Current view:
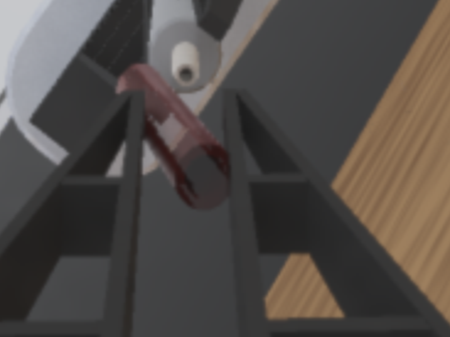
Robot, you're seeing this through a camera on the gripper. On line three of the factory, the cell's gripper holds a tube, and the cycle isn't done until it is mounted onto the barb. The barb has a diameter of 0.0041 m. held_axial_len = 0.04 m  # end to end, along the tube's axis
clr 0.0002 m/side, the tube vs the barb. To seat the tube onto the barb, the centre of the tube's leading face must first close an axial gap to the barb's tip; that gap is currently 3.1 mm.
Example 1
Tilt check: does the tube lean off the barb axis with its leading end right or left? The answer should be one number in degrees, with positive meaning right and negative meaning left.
-12
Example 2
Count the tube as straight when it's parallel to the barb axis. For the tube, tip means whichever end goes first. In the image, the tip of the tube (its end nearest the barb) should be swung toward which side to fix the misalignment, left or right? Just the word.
right
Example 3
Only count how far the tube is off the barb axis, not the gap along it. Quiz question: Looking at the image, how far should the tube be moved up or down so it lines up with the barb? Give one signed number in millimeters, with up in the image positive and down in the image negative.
+1.0 mm
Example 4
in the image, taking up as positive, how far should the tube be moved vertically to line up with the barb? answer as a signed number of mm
+1.0 mm
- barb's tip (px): (186, 74)
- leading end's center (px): (139, 87)
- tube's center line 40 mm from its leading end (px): (205, 176)
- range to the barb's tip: 16.6 cm
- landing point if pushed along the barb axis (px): (140, 82)
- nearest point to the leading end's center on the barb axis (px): (186, 79)
